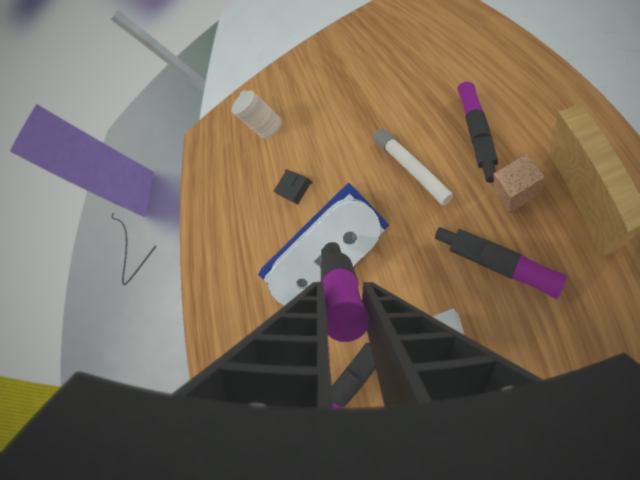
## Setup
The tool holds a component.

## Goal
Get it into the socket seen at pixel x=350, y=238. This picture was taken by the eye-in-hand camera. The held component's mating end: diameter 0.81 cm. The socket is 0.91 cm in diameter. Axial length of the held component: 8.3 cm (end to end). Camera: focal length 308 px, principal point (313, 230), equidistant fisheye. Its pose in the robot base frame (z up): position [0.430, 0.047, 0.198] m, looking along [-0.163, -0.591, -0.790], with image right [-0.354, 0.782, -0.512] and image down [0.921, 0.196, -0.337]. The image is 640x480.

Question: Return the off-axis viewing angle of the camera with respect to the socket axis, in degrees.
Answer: 16°
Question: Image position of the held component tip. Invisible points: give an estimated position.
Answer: (332, 248)
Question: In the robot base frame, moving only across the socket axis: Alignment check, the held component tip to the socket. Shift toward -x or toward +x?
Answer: -x
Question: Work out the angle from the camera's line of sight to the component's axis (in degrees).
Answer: 17°
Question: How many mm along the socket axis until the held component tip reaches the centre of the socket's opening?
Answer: 20 mm
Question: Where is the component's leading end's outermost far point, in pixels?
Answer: (334, 254)
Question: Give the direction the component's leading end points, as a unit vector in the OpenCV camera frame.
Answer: [0.01, -0.22, 0.97]
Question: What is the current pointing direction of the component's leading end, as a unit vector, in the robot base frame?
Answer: [-0.37, -0.61, -0.70]
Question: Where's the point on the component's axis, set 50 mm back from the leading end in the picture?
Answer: (339, 282)
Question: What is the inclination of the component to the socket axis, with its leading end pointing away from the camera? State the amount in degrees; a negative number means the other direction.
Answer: 0
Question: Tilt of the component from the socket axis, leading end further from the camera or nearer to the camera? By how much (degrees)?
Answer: 0°
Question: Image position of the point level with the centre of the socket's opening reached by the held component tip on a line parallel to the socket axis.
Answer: (331, 239)
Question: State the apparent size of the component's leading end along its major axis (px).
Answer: 14 px
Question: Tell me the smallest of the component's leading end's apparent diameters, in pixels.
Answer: 13 px
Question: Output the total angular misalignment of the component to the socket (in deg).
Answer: 0°
